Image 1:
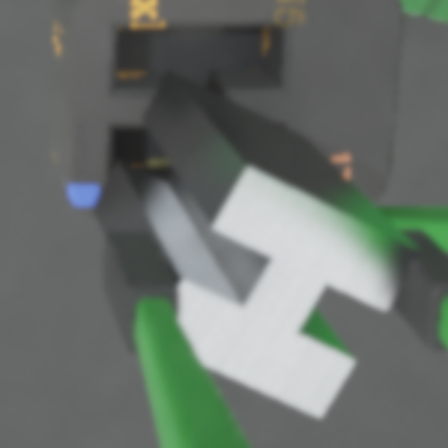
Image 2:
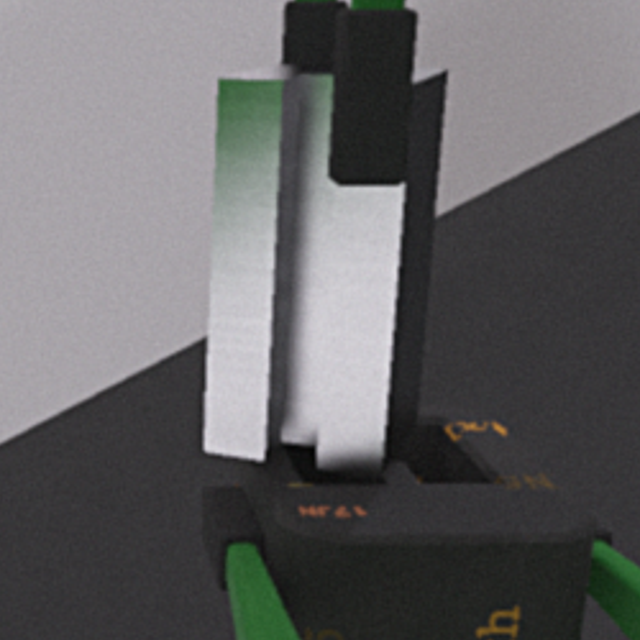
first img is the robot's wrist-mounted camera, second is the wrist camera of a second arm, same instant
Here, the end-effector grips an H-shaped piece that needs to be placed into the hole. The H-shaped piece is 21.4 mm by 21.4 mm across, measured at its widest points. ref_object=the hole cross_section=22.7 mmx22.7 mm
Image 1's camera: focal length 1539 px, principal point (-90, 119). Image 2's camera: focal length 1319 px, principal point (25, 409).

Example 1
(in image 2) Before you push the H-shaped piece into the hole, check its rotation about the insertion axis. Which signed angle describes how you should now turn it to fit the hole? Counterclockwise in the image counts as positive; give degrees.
+26°
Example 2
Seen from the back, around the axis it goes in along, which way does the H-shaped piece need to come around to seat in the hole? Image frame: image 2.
Counterclockwise
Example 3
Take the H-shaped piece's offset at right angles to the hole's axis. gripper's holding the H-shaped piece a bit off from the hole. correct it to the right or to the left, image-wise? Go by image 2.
to the right
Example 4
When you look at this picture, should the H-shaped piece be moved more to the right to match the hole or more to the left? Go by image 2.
right
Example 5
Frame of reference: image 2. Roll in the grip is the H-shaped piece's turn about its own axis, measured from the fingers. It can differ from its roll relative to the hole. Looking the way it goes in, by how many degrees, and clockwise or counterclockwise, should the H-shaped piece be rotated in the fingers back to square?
It should be rotated 26° counterclockwise back to square.
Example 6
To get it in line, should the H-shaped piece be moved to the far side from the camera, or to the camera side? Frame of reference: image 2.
To the far side from the camera, 2.1 mm.
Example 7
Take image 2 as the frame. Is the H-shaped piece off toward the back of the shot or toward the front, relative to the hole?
Toward the front
